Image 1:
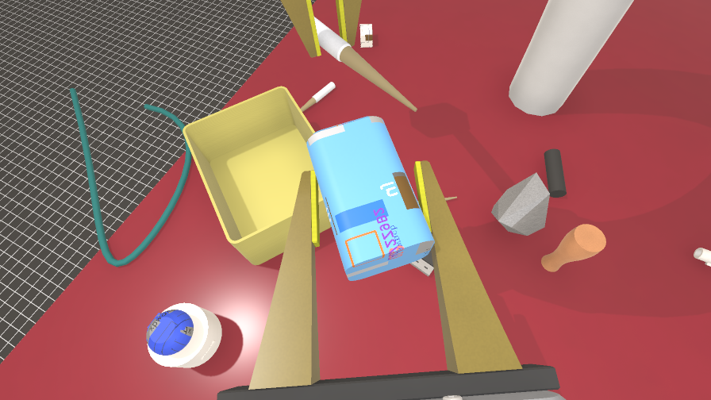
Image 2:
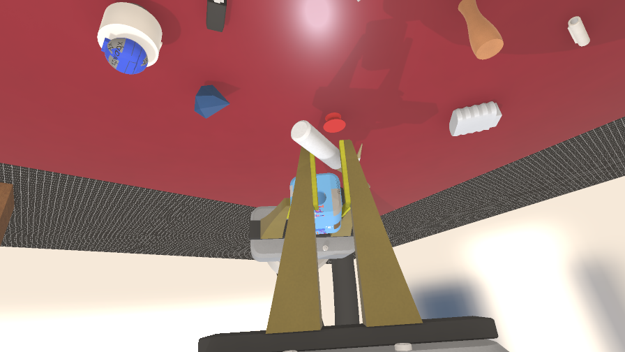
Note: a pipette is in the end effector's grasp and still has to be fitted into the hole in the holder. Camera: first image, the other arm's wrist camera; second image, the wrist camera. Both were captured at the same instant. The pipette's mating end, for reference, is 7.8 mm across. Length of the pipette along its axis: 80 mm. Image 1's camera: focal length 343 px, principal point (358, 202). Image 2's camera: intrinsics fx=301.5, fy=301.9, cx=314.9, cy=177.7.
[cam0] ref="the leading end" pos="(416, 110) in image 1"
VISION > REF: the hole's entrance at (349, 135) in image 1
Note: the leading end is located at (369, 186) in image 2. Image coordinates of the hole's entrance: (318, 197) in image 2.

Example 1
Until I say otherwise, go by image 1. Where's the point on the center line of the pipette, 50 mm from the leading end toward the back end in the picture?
(338, 48)
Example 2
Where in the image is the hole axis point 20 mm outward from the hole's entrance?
(335, 98)
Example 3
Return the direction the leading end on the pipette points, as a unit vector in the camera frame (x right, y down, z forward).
[0.68, 0.67, -0.31]
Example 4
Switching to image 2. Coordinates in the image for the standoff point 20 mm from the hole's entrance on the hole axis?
(316, 186)
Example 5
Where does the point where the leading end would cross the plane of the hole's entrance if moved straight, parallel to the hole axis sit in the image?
(368, 189)
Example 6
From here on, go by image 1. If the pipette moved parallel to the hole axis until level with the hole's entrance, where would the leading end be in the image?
(419, 118)
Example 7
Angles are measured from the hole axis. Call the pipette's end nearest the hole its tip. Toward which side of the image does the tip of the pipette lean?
Right
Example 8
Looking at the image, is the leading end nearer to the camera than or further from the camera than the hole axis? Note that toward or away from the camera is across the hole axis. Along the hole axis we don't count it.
further
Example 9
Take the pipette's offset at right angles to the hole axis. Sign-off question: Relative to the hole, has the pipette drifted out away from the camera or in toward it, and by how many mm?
Out away from the camera, 10 mm
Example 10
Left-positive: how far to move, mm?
29 mm
